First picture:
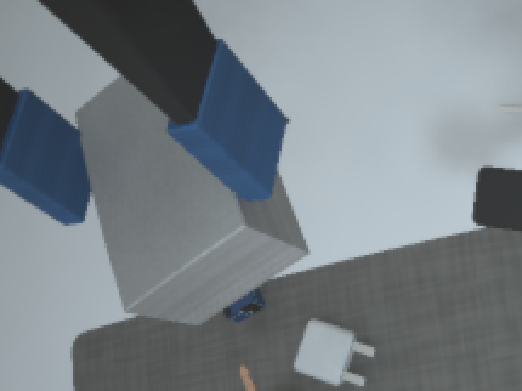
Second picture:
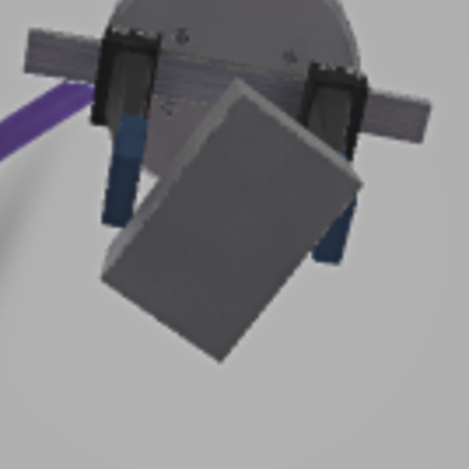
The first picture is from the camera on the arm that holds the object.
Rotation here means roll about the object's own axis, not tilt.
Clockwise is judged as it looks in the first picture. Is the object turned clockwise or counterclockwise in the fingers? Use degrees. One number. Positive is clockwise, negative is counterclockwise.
-27
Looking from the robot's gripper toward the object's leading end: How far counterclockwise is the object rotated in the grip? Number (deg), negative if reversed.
27
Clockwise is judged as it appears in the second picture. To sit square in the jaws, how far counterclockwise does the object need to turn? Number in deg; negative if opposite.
27
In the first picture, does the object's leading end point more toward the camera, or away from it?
away
